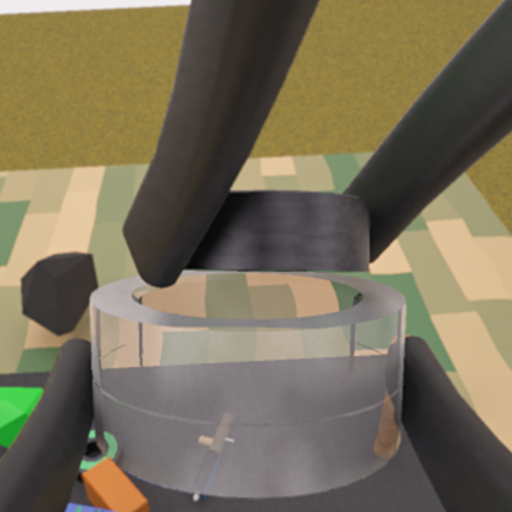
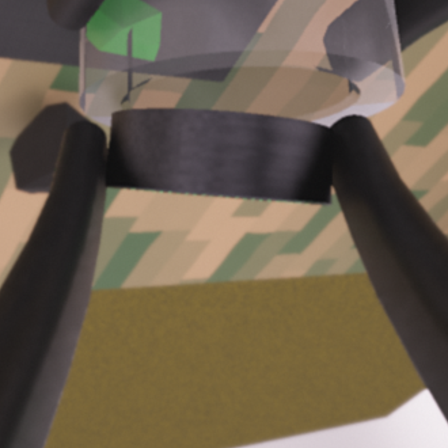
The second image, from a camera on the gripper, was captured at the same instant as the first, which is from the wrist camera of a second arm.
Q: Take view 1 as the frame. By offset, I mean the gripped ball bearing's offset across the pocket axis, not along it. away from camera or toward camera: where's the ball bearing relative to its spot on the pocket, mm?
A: away from camera, 2 mm
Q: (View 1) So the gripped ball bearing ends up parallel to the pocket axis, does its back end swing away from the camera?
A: no
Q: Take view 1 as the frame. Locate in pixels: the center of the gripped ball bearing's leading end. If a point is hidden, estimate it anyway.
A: x=262, y=270
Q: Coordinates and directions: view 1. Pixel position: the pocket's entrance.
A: x=246, y=292
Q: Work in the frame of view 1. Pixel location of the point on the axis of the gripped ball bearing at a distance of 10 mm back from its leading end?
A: x=262, y=213
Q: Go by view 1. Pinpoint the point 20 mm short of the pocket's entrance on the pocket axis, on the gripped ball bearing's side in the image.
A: x=246, y=175
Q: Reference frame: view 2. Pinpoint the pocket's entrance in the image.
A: x=239, y=103
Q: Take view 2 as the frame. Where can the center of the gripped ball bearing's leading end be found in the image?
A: x=221, y=124
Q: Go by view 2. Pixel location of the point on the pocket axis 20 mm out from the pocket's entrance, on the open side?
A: x=246, y=226
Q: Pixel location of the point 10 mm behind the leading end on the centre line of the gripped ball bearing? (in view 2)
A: x=217, y=185
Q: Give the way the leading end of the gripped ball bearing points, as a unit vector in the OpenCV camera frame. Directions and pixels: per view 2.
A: [0.08, -0.98, 0.20]
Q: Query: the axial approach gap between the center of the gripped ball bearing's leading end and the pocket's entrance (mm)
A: 4 mm
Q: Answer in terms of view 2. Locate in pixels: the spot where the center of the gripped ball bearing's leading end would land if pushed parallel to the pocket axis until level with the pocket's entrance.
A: x=220, y=103
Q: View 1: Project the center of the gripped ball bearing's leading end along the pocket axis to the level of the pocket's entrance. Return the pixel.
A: x=262, y=290
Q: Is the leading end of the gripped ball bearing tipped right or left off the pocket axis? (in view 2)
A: right
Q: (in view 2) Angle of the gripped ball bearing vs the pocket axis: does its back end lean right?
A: no
